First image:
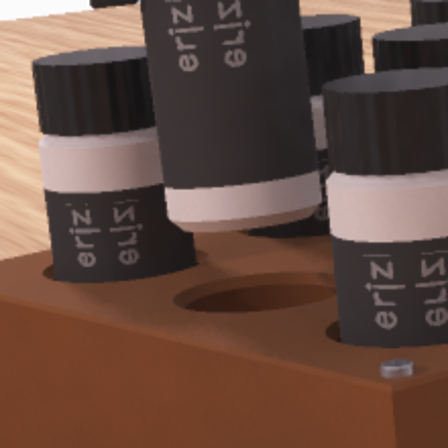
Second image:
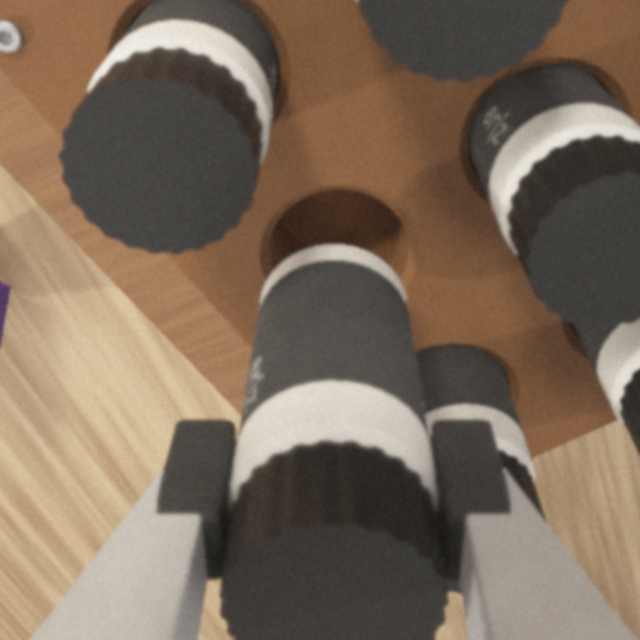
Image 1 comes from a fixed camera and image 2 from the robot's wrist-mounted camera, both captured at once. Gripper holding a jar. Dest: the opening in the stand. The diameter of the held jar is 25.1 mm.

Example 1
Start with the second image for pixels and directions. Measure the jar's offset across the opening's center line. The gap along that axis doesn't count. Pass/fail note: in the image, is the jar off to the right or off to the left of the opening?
Off to the left
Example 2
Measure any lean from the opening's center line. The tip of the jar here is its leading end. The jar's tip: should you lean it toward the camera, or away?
toward
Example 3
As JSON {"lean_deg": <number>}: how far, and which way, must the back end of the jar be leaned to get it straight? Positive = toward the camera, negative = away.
{"lean_deg": -3.9}
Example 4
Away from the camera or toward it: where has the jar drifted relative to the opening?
Away from it
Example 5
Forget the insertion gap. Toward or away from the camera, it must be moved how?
Toward the camera
